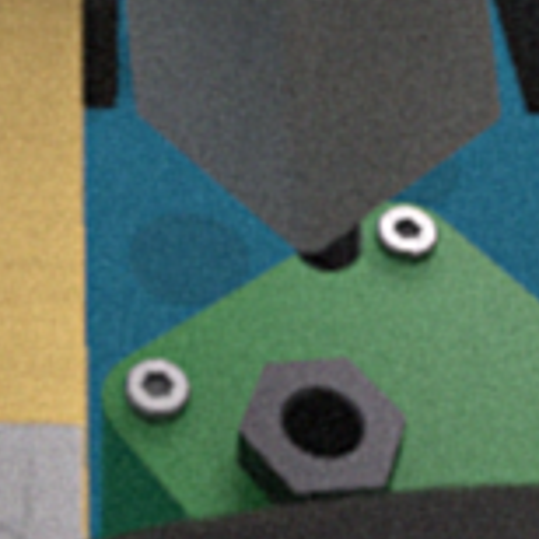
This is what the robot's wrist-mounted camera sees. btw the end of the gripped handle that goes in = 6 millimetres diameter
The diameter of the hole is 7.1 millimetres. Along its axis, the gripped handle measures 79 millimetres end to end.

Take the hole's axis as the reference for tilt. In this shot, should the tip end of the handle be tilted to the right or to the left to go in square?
It should be tilted to the left.
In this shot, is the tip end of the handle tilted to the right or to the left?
It's tilted to the right.
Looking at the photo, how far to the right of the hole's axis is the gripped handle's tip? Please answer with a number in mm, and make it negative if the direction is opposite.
-1.1
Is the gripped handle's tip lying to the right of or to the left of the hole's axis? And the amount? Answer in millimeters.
1.1 mm left
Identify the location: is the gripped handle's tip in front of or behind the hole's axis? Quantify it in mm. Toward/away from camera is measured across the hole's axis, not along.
2.1 mm in front
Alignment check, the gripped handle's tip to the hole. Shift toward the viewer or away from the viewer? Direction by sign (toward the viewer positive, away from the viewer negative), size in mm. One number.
-2.1
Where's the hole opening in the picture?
(322, 422)
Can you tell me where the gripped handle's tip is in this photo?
(329, 247)
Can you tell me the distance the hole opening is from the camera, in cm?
19.1 cm
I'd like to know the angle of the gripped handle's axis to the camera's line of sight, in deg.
41
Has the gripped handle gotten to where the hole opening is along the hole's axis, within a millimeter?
no
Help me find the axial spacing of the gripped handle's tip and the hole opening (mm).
25.6
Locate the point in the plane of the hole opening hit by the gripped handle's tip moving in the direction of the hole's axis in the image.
(308, 439)
